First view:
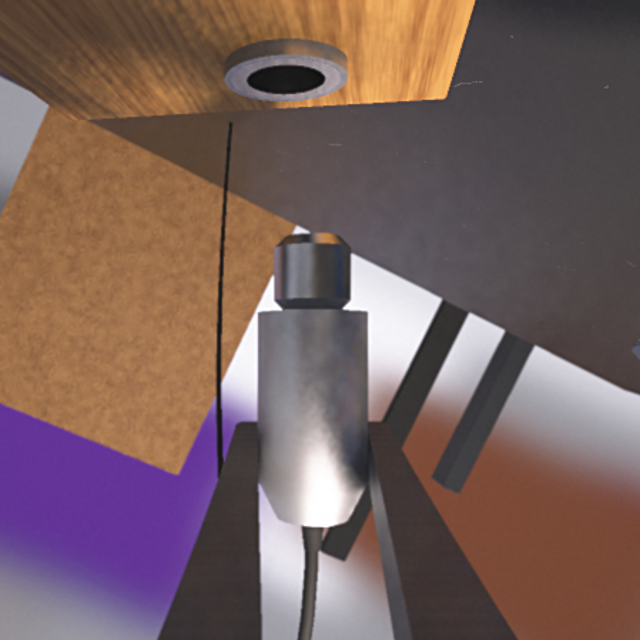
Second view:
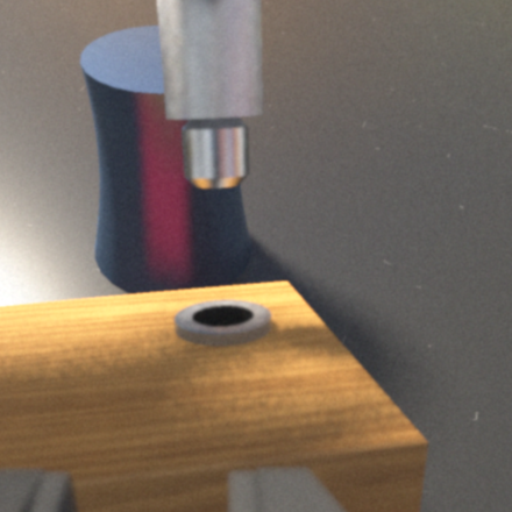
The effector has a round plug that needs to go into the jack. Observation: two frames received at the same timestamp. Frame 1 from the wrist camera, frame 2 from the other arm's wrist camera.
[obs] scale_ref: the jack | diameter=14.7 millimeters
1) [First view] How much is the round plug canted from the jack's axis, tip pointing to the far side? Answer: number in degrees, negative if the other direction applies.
0
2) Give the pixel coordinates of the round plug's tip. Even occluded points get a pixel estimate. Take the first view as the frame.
(312, 237)
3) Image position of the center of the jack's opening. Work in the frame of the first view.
(286, 80)
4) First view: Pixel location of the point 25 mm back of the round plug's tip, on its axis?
(312, 371)
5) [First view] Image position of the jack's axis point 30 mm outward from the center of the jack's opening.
(285, 240)
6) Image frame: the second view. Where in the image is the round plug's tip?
(217, 184)
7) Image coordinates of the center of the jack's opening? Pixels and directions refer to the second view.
(222, 315)
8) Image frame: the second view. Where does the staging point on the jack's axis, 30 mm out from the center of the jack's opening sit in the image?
(217, 184)
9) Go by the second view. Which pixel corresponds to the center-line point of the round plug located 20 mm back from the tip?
(212, 86)
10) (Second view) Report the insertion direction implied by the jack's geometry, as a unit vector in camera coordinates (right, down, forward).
[0.04, 0.92, 0.40]
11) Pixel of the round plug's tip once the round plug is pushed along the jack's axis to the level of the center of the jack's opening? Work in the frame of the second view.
(222, 308)
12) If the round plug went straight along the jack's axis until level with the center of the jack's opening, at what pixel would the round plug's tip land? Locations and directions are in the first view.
(312, 79)
